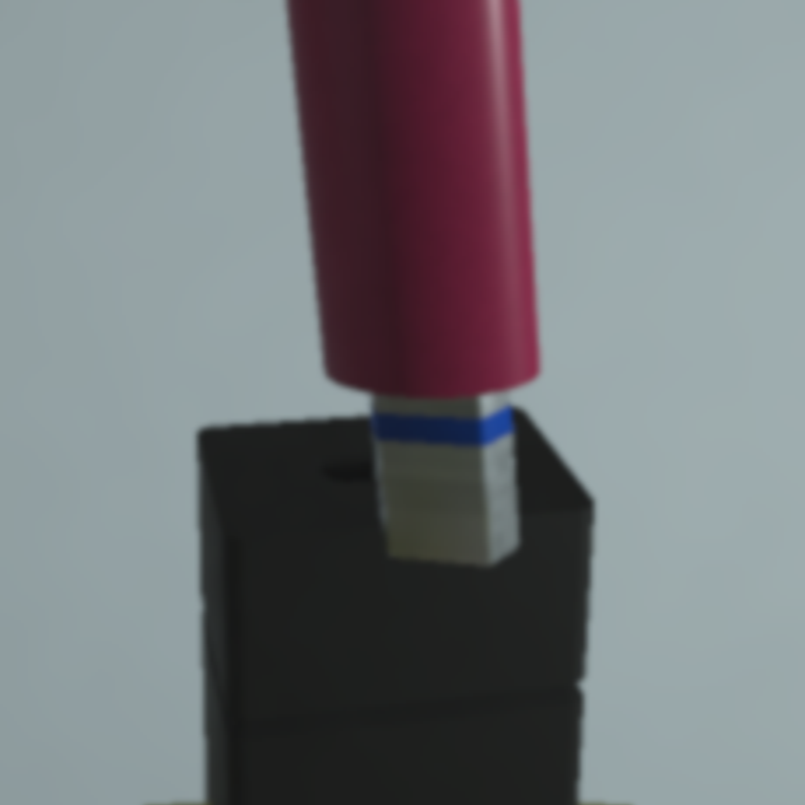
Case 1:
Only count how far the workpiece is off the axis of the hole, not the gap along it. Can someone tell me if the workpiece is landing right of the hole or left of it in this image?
It's landing right of it.
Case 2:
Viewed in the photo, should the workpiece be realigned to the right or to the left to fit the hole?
Left
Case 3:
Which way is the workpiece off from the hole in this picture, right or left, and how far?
Right, 3.1 mm
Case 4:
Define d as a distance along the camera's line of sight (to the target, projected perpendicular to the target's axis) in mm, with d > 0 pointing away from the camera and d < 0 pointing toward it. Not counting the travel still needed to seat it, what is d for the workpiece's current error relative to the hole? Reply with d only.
-12.9
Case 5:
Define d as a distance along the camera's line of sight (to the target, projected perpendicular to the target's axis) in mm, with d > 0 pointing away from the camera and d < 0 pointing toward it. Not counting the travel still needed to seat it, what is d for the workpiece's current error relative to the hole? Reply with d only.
-12.9
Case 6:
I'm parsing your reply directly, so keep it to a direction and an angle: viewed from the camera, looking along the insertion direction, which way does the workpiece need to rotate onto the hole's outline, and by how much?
counterclockwise 31°
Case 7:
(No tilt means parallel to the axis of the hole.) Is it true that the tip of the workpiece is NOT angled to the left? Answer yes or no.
yes
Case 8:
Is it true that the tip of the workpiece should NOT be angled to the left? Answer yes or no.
no
